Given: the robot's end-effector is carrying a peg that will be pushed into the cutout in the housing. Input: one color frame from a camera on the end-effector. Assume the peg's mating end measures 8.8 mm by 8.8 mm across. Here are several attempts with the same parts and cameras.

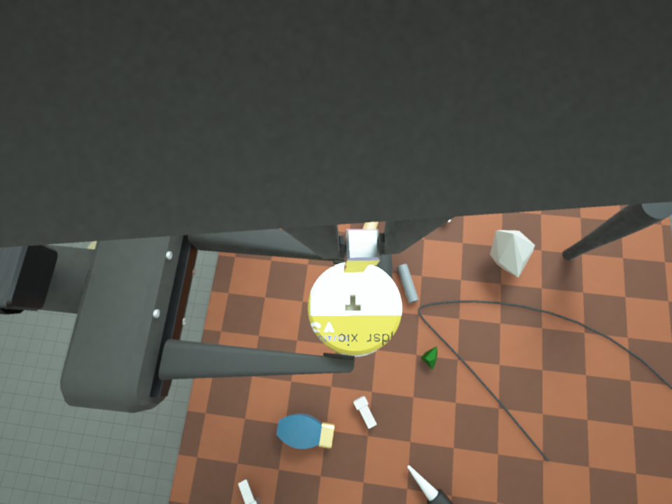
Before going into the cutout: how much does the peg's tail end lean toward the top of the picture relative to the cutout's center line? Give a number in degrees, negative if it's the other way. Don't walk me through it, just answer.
+0.2
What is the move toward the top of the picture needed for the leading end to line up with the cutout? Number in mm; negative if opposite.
-8.1
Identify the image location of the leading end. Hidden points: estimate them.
[353, 263]

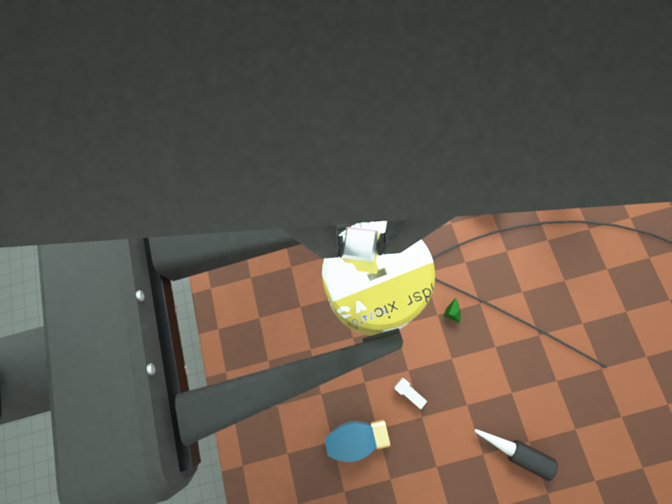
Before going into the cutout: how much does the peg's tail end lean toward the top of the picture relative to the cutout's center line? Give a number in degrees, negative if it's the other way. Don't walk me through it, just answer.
+1.0
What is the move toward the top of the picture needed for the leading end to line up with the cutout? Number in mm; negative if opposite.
+1.8
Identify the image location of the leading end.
[368, 263]
